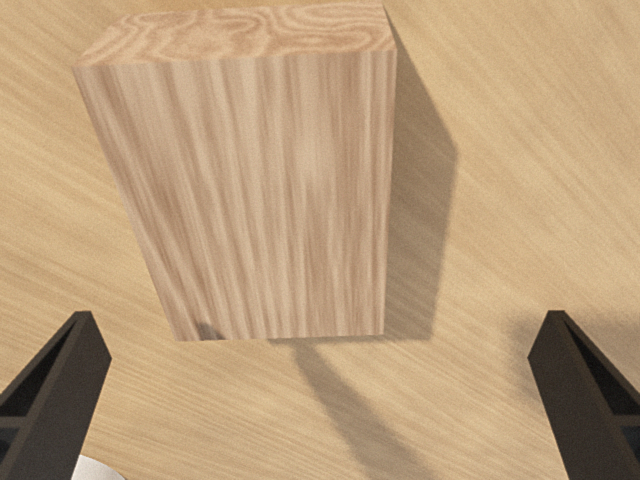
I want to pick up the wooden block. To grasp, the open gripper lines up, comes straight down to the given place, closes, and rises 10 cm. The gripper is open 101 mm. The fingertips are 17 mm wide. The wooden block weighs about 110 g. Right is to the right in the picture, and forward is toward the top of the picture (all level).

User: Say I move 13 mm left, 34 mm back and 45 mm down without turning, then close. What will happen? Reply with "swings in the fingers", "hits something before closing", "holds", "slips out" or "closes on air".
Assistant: holds

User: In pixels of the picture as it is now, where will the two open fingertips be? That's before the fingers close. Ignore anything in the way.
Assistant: [134, 293] and [427, 293]

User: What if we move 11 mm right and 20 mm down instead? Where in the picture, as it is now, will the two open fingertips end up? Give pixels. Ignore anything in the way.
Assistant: [169, 276] and [555, 275]

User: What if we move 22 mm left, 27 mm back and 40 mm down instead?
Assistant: [97, 290] and [406, 289]

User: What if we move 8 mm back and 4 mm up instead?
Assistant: [106, 372] and [533, 371]

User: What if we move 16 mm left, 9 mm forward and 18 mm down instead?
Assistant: [51, 253] and [460, 252]
